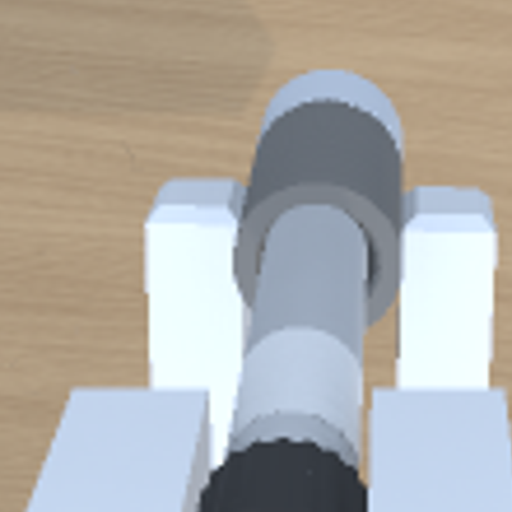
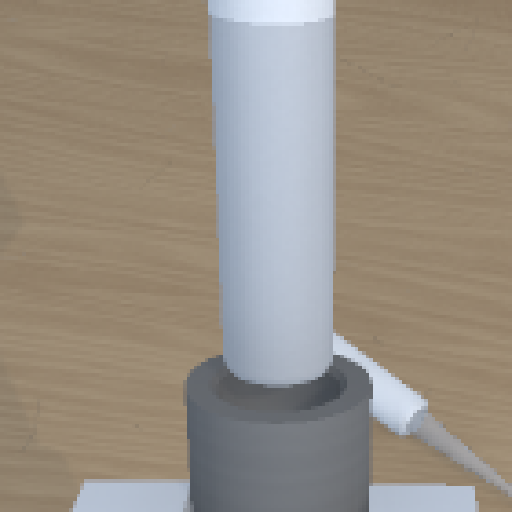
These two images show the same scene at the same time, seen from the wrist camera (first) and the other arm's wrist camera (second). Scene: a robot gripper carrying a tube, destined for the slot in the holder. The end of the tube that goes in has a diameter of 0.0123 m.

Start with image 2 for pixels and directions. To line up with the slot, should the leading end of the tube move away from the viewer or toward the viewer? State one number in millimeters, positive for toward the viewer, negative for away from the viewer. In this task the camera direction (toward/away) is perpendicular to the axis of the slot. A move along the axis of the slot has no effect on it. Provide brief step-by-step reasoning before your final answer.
Image 2: leading end at (278, 365), slot at (279, 382)
Image 1: leading end at (316, 249), slot at (318, 264)
Let g be the gap along the axis, d the offset away from image 2's camera, and s the offset to the right in image 2
s ≈ 0.0 mm
In image 2 it looks 1.9 mm out along the axis: 0.91 g + 0.41 d = 1.9
In image 1 it looks -1.8 mm out along the axis: 0.37 g - 0.92 d - 0.15 s = -1.8
Solving: g = 1.0 mm, d = 2.4 mm
Final answer: 2.4
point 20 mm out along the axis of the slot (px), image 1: (311, 330)
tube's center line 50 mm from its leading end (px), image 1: (295, 437)
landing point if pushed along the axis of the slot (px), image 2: (278, 373)
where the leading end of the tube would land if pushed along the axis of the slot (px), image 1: (317, 246)
